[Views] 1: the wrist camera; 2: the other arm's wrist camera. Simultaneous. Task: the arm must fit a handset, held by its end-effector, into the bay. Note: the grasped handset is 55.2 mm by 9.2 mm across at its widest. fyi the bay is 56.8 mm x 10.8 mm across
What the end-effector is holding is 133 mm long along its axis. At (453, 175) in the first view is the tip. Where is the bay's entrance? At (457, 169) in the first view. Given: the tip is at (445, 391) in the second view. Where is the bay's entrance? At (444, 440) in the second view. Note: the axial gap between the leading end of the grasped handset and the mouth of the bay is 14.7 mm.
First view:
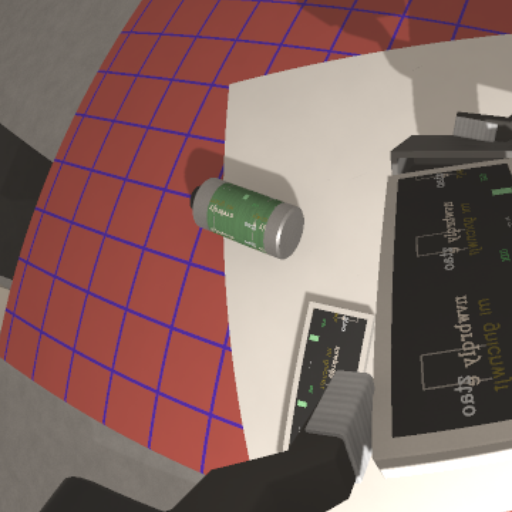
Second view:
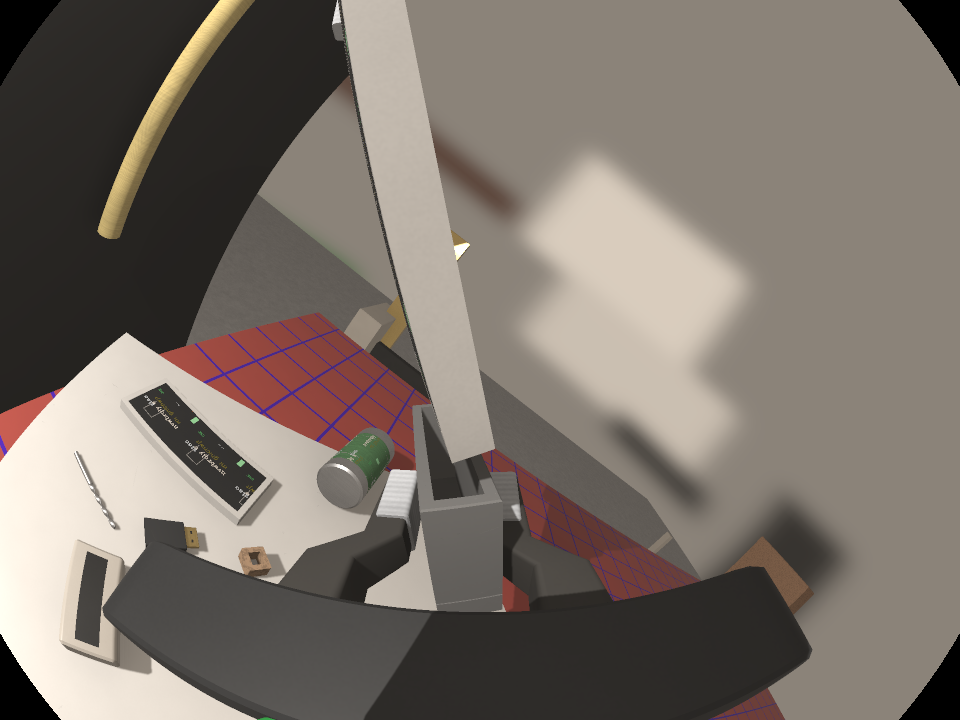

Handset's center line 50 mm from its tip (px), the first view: (463, 240)
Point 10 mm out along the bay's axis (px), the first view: (453, 174)
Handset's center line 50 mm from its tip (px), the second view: (397, 199)
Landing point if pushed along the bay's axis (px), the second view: (448, 441)
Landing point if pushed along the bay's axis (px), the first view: (458, 166)
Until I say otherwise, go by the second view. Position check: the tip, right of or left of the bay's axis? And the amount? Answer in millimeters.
Right, 1.2 mm
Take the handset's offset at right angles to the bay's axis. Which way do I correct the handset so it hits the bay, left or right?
left
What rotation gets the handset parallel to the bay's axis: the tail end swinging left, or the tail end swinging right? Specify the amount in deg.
Right, 10.0°
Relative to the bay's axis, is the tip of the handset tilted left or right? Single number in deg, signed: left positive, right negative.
-10.0
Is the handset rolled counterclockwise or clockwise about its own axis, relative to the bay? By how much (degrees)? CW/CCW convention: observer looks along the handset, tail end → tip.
Counterclockwise, 4.1°
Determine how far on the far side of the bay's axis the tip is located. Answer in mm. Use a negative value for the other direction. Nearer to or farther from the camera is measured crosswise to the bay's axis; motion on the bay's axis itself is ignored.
-0.8
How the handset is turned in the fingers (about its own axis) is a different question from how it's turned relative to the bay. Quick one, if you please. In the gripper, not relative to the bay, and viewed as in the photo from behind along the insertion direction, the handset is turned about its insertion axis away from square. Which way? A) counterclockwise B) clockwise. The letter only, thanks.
A
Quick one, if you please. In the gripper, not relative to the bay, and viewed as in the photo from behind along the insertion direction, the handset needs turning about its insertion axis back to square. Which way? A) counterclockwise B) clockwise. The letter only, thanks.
B
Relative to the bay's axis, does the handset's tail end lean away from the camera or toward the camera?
Toward
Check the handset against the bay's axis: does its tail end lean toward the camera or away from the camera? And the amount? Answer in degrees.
Toward, 14.1°
